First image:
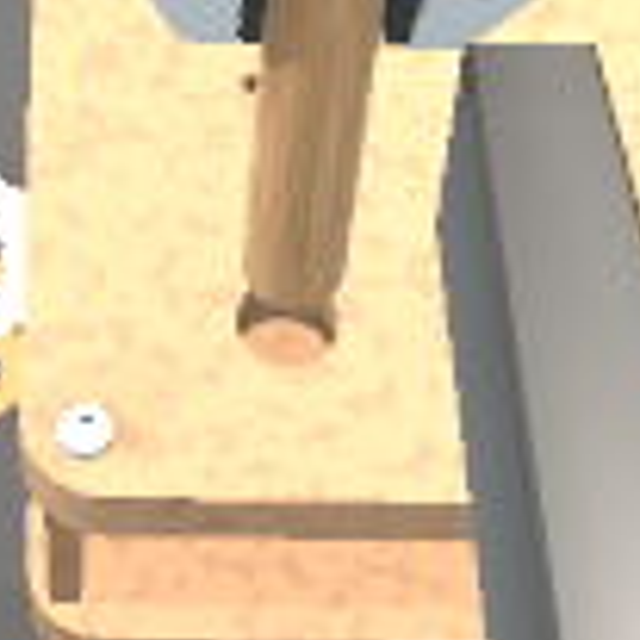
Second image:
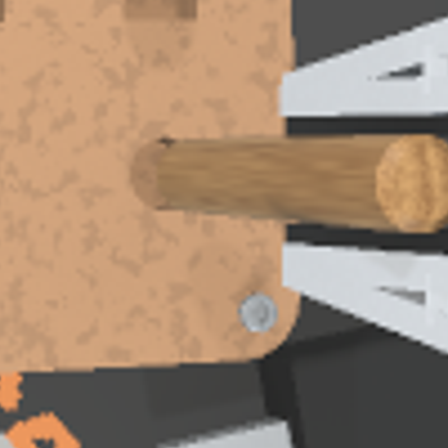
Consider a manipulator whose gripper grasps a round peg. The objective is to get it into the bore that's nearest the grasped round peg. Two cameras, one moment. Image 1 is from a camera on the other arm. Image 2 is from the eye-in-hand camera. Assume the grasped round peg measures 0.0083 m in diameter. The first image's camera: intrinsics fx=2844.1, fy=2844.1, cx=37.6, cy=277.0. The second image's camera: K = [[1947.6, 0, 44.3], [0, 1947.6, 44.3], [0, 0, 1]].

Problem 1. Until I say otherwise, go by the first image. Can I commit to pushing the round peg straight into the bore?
Yes. It's lined up and straight, so push it straight in.
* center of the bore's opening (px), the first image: [287, 321]
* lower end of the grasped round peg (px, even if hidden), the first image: [292, 271]
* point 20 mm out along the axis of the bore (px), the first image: [301, 194]
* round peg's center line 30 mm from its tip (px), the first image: [317, 60]
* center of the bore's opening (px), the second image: [165, 174]
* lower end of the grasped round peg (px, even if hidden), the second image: [188, 175]
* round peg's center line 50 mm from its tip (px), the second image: [377, 182]
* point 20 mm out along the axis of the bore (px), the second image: [224, 176]
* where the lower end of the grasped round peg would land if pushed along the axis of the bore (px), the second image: [165, 174]
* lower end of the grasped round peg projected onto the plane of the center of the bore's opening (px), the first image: [287, 321]
